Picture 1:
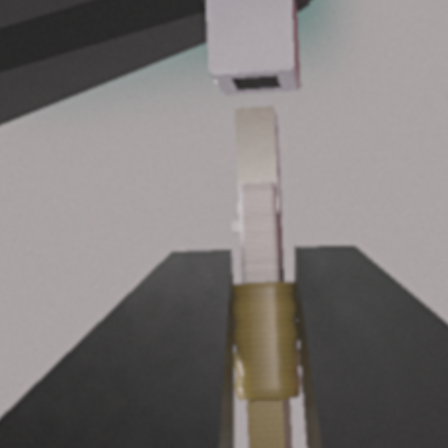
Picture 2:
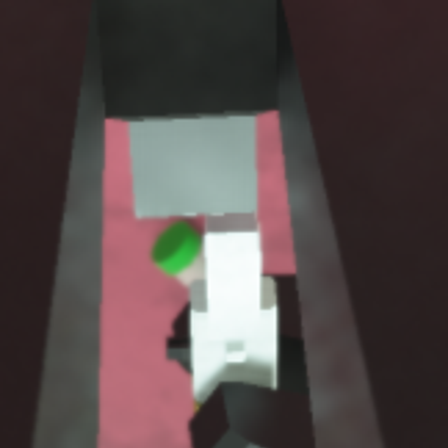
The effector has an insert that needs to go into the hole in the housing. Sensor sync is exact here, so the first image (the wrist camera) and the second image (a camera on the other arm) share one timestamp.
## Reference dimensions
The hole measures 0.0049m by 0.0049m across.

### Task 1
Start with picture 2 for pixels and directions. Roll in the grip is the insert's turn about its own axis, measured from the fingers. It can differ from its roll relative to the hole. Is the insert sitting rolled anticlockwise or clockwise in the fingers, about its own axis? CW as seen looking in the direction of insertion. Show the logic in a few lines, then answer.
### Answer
Across its tip, its midline runs from (205, 217) to (257, 214)
Square in the fingers, that would run from (205, 218) to (256, 212)
So it's rolled about 6° anticlockwise
Final answer: anticlockwise
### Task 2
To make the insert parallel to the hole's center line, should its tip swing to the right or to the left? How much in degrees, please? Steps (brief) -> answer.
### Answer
Tip at (231, 215)
10 mm back along its center line: (233, 307)
If it were straight, that would be at (233, 307)
The difference has a component of 0.8 px to the left
At about 11.76 px/mm, that's 0.8 / 11.76 = 0.1 mm
Its rear end leans asin(0.1 / 10) = 1° that way, so its tip points to the right
Final answer: left, 1°
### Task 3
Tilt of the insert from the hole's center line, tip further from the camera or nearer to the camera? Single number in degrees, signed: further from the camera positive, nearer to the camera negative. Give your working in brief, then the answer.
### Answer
Tip at (231, 215)
10 mm back along its center line: (233, 307)
If it were straight, that would be at (233, 307)
The difference has a component of 0.2 px further from the camera
At about 8.53 px/mm, that's 0.2 / 8.53 = 0.0 mm
Its rear end leans asin(0.0 / 10) = 0° that way
Final answer: 0
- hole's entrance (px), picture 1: (256, 83)
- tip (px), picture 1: (256, 111)
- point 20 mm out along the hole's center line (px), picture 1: (264, 259)
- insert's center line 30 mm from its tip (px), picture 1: (268, 386)
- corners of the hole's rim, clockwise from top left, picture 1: (232, 78), (276, 75), (280, 87), (238, 90)
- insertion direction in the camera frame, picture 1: [-0.04, -1.00, 0.07]
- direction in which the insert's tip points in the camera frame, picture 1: [-0.05, -1.00, 0.07]
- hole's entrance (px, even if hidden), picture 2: (194, 179)
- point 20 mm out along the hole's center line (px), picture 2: (203, 362)
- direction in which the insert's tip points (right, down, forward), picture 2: [-0.02, -0.88, -0.47]
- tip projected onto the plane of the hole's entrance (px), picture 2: (229, 176)
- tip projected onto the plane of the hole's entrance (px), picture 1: (254, 76)
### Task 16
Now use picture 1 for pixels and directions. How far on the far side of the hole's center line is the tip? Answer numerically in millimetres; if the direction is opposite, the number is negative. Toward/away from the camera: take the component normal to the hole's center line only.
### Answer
-2.8
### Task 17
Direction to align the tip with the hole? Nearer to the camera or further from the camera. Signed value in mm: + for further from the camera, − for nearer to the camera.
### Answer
2.8
